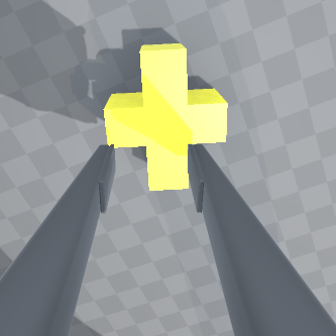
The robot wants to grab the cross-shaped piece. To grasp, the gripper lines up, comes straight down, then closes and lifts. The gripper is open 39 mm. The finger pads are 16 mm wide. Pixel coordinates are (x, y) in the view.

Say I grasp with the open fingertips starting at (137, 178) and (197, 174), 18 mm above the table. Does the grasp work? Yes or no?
Yes
